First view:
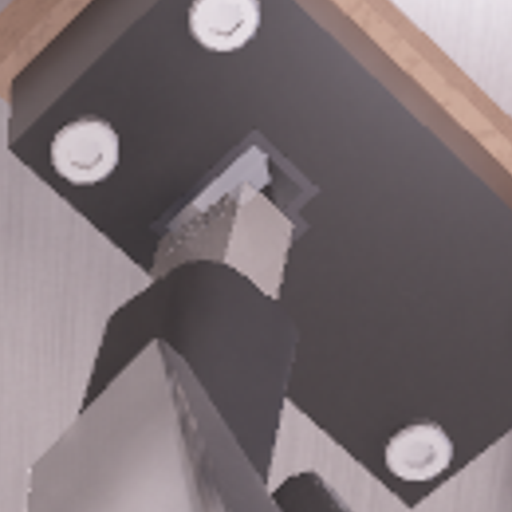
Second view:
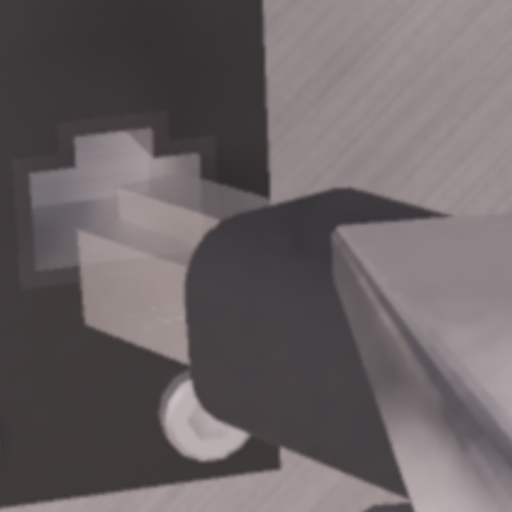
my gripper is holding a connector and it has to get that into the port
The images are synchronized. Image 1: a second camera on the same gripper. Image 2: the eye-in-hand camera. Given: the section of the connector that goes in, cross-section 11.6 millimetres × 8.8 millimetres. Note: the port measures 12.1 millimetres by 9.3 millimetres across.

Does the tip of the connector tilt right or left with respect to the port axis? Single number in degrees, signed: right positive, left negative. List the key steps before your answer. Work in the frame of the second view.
Tip at (150,257)
10 mm back along its center line: (238,287)
If it were straight, that would be at (189,301)
The difference has a component of 51.4 px right
At about 14.98 px/mm, that's 51.4 / 14.98 = 3.4 mm
Its tail end leans asin(3.4 / 10) = 20° that way, so its tip points left
Final answer: -20

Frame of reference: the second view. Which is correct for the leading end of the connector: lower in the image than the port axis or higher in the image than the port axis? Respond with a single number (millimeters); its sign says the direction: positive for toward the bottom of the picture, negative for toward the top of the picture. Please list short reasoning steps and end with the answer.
Tip at (150,257), port at (117,211)
Gap along the axis ≈ 6.8 mm
Pushed straight in, it lands at (125,228)
Its miss has a component of 17.3 px toward the bottom of the picture
Scale that way ≈ 13.77 px/mm
Offset = 17.3 / 13.77 = 1.3 mm
Final answer: 1.3

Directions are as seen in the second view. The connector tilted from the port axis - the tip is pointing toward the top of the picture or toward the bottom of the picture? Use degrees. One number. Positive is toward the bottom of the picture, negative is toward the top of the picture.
3

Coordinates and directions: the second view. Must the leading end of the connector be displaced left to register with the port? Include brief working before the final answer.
Tip at (150,257), port at (117,211)
Gap along the axis ≈ 6.8 mm
Pushed straight in, it lands at (125,228)
Its miss has a component of 8.6 px right
Scale that way ≈ 13.96 px/mm
Offset = 8.6 / 13.96 = 0.6 mm
Final answer: yes
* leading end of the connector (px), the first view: (226,229)
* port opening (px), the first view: (234,208)
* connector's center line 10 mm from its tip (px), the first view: (209,295)
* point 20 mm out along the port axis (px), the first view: (251,290)
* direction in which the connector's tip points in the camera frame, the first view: [0.30, -0.66, 0.69]
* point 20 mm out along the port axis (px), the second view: (194,298)
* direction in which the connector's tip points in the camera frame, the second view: [-0.52, -0.19, 0.84]
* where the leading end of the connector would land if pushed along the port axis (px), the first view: (221,203)

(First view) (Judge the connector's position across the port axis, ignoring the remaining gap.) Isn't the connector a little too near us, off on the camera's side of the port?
Yes
